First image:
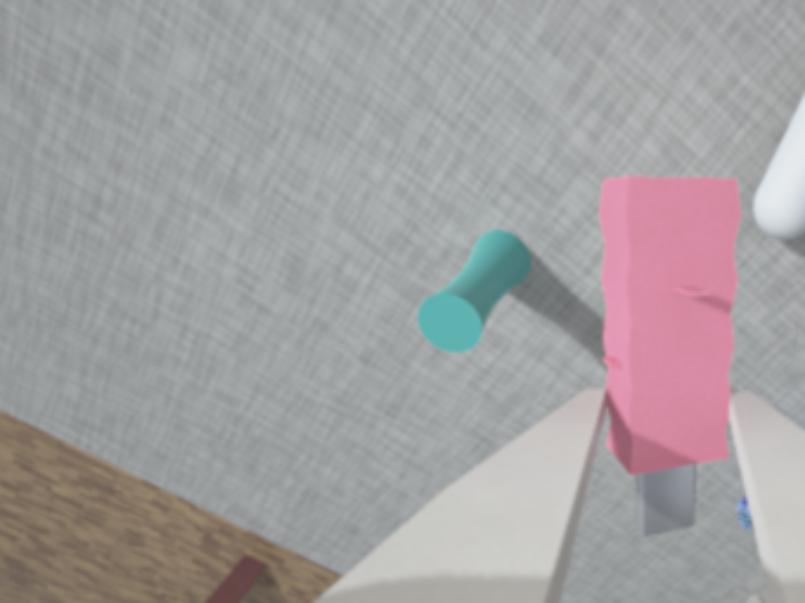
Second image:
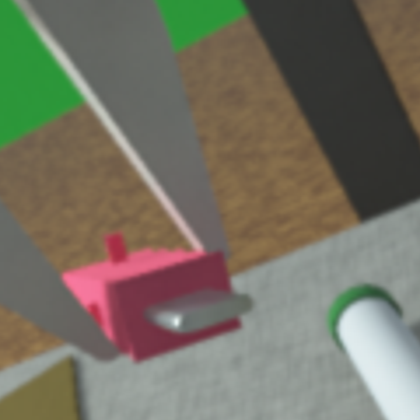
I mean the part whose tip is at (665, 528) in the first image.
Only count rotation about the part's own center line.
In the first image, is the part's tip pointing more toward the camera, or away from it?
away
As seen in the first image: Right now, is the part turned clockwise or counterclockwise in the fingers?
counterclockwise
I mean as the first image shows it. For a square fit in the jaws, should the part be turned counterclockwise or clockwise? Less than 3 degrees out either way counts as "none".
clockwise
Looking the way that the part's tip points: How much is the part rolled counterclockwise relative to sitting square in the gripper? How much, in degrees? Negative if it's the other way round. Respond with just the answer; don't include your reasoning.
23
